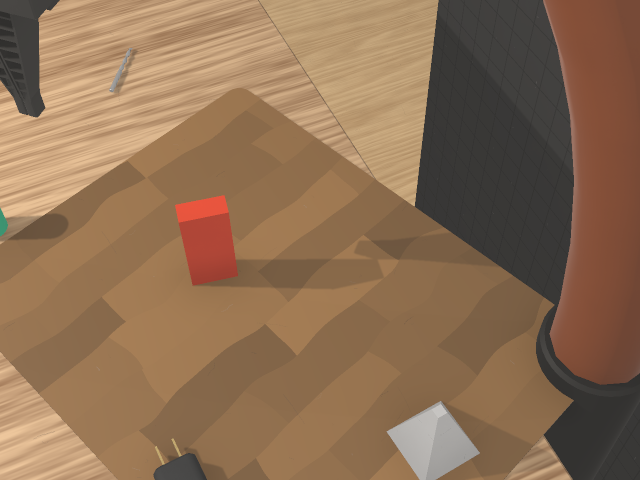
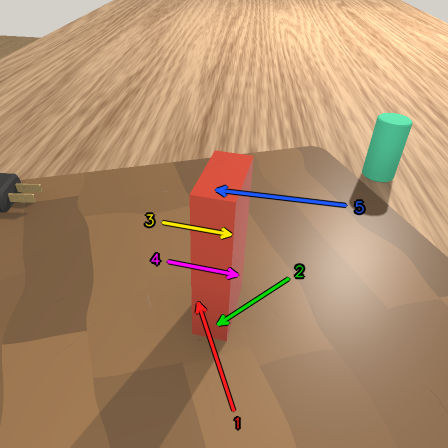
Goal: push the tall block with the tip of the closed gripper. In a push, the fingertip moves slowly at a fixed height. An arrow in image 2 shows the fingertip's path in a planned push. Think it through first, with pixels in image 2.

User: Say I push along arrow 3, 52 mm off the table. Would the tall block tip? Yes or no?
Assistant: Center of mass: [221, 250]
Path: [163, 222] to [230, 234]
The push is 52 mm up, and the edge of the base is 9 mm past the center of mass.
Tipping takes table friction over about 0.2, and most tables have more.
Answer: Yes
